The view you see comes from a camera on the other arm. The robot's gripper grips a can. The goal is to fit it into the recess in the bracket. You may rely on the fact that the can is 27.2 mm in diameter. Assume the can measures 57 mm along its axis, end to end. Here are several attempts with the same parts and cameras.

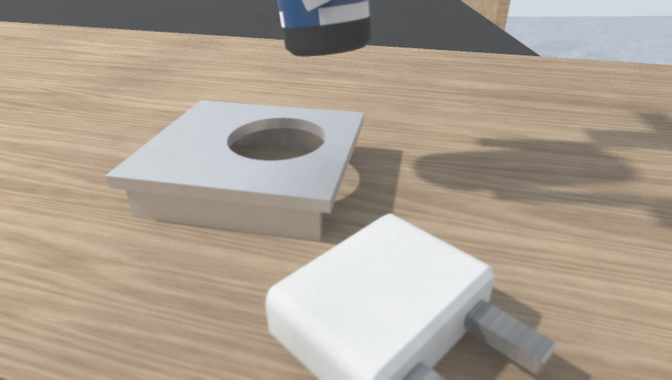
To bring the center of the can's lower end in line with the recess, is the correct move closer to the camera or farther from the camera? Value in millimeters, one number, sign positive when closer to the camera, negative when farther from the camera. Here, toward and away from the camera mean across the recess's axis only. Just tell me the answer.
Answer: 4.5

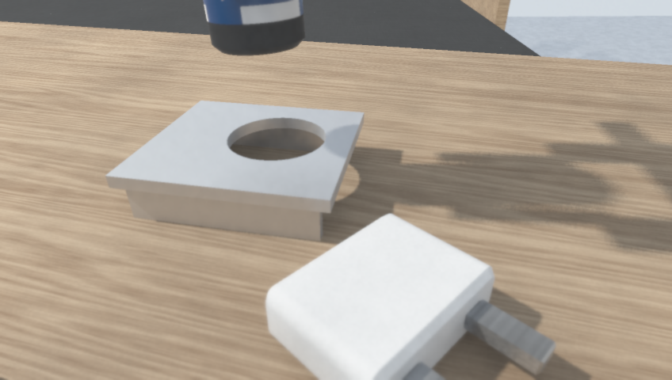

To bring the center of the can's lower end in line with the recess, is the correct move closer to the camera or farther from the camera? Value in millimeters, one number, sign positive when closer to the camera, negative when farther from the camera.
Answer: -1.7

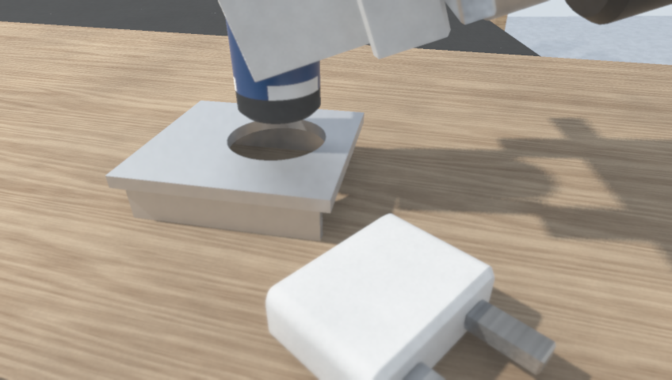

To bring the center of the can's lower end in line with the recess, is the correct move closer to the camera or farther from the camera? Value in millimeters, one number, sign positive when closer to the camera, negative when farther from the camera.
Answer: 2.5

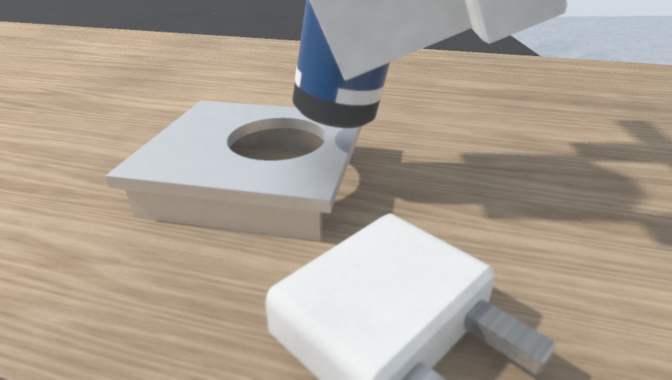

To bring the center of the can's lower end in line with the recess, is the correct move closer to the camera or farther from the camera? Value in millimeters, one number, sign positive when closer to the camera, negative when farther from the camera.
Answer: -3.0

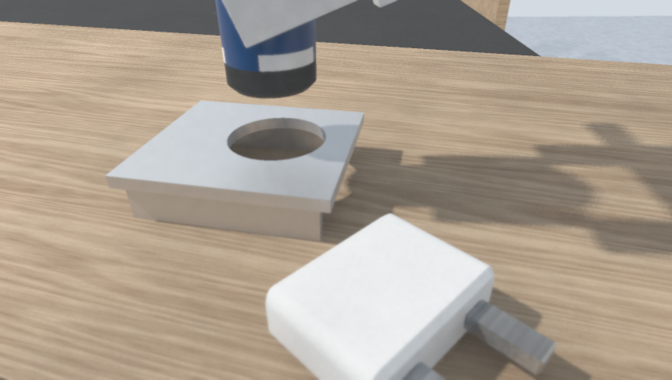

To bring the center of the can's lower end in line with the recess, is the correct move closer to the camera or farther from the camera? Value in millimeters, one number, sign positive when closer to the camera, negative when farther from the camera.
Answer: -2.8

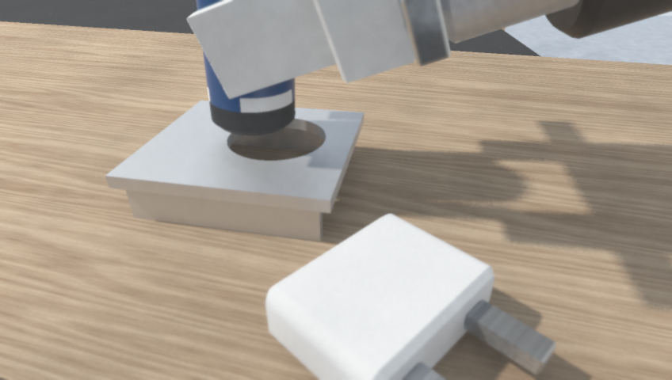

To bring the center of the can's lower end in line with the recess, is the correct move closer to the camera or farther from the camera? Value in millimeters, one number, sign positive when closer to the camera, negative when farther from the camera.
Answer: 2.1

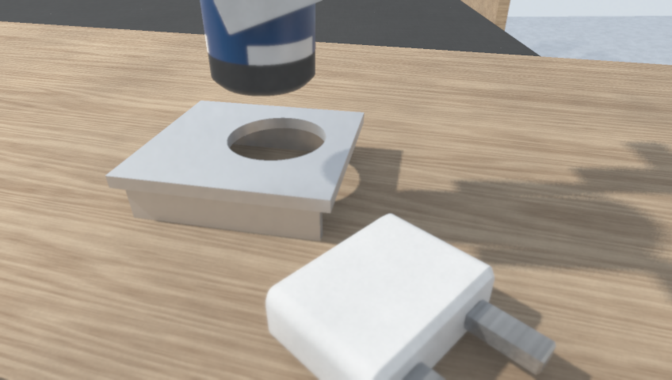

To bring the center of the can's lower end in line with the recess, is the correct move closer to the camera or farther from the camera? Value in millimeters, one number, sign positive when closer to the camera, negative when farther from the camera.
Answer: -19.4

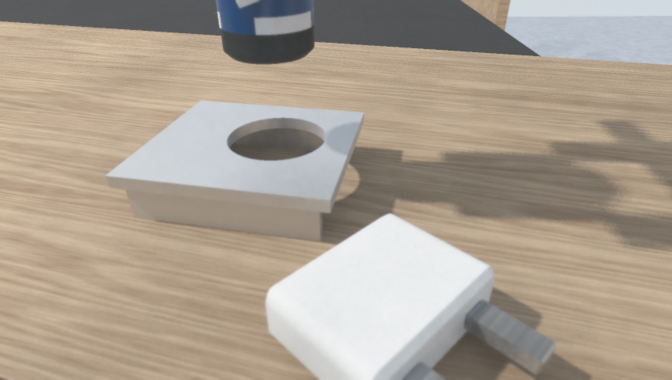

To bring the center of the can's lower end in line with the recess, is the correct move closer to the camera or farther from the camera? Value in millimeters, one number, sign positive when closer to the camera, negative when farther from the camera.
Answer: 0.0
